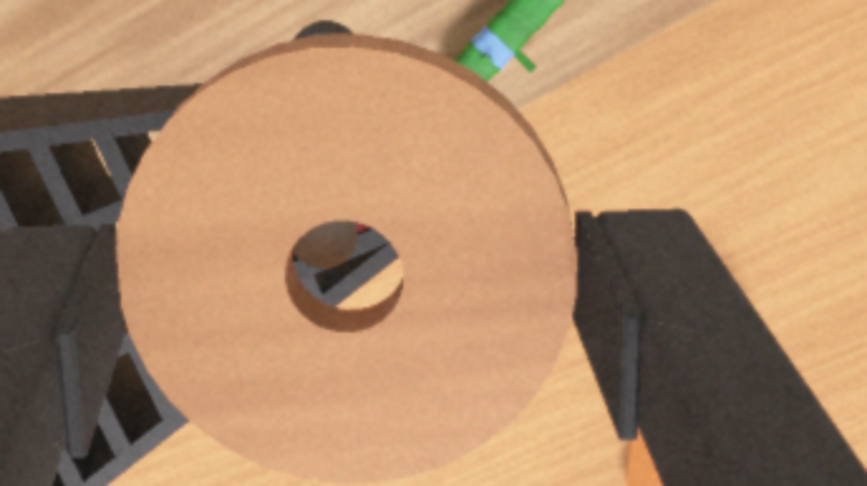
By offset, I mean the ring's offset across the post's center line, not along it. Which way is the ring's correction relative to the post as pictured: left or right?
Left
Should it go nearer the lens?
No
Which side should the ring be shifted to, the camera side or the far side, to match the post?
The far side, 0.9 mm.
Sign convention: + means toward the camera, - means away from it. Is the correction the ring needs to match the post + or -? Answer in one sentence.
The correction is -.
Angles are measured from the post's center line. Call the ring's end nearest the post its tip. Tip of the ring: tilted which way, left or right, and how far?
5.3° to the right
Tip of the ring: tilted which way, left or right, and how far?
5.3° to the right
